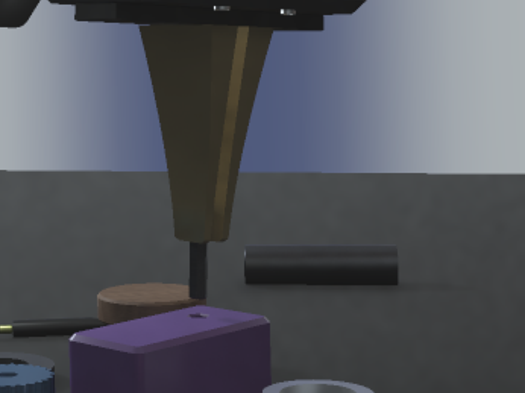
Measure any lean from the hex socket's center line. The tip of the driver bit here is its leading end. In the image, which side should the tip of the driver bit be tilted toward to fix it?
Right
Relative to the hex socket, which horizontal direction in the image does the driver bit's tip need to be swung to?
Right
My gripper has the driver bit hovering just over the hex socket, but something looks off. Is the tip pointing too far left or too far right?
Too far left.
